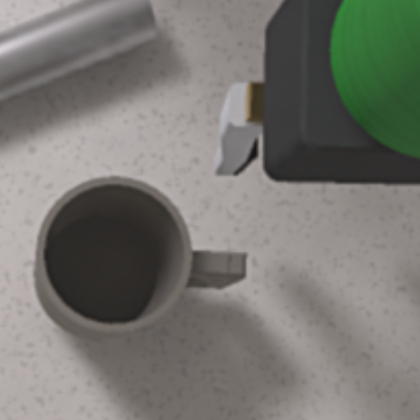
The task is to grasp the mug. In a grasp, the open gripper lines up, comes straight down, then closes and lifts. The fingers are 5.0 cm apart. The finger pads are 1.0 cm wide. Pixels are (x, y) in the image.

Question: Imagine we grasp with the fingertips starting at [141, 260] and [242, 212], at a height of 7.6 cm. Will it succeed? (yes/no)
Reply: yes
